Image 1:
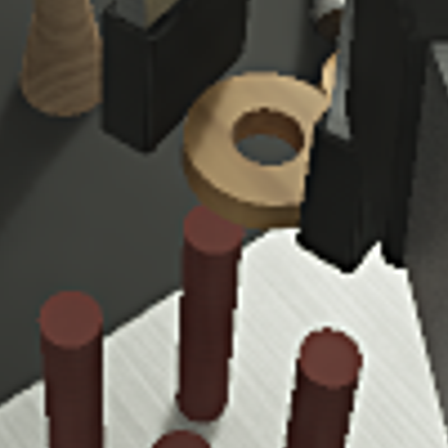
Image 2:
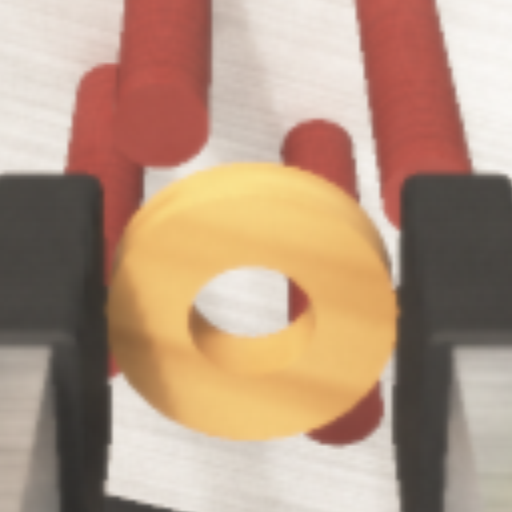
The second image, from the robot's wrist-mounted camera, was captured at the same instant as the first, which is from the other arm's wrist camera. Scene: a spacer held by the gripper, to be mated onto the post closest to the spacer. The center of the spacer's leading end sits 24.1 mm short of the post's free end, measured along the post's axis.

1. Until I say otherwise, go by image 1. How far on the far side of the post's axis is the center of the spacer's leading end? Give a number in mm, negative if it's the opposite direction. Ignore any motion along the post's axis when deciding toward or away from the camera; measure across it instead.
-5.0
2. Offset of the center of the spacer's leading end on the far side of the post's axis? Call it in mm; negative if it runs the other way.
-5.0
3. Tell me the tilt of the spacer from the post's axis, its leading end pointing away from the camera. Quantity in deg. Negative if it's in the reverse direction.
-3
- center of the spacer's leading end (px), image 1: (264, 163)
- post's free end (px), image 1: (213, 227)
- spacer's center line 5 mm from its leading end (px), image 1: (267, 139)
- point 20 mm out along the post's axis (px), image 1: (219, 147)
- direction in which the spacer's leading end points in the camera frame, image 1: [-0.01, 0.76, 0.64]
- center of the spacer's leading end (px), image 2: (251, 284)
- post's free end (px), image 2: (160, 126)
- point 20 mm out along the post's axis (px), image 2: (152, 245)
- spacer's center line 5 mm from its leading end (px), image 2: (251, 317)
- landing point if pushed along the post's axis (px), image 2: (249, 137)
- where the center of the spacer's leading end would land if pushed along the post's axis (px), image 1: (254, 261)
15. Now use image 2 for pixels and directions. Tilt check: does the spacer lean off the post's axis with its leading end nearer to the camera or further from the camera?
further
